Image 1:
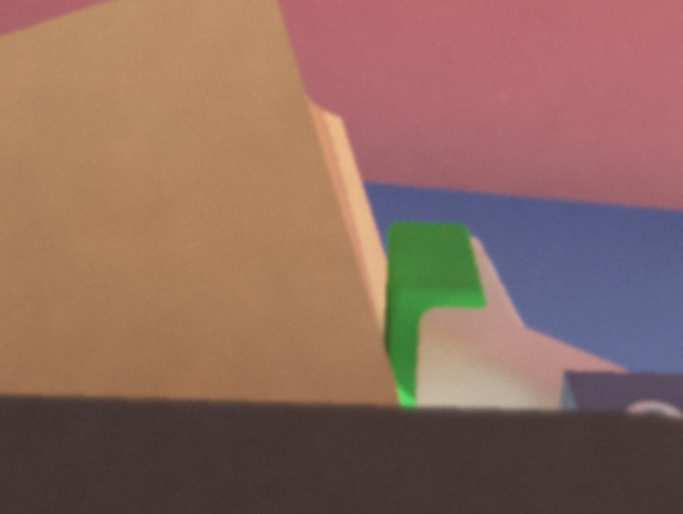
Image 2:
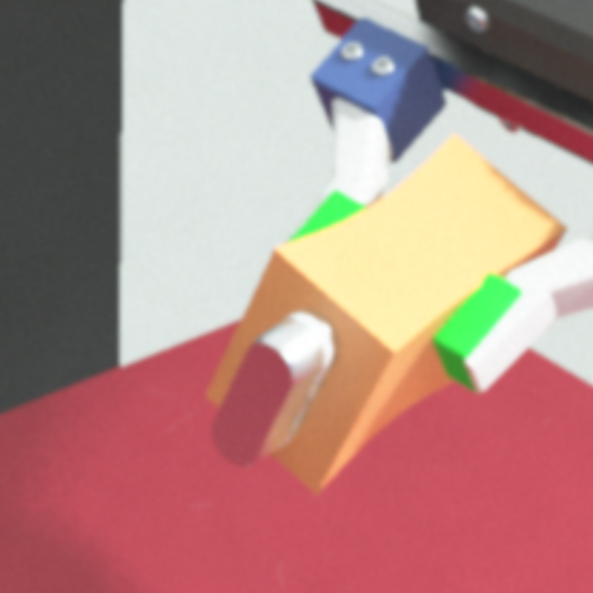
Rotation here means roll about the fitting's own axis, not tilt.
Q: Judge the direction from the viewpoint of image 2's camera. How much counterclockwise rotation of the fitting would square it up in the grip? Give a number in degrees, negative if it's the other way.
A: 19.3

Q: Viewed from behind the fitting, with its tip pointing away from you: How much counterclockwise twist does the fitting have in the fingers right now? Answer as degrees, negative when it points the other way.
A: 19.3

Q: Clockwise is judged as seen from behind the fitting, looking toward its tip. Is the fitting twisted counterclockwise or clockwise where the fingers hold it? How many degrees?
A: 19.3° counterclockwise
